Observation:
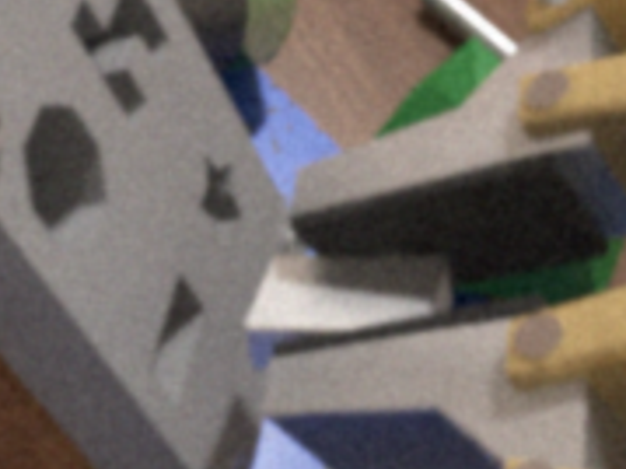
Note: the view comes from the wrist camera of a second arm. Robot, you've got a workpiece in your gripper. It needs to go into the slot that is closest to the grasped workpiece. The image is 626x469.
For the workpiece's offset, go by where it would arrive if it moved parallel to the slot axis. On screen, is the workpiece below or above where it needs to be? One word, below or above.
above

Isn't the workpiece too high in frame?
Yes

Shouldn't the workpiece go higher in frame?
No

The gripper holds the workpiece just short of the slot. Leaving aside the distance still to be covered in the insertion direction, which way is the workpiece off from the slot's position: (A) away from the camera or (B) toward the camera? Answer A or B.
A

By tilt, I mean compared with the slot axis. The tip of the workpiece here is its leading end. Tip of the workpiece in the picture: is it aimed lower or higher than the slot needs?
higher

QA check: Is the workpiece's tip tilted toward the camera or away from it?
The tip is tilted 7.2° toward the camera.
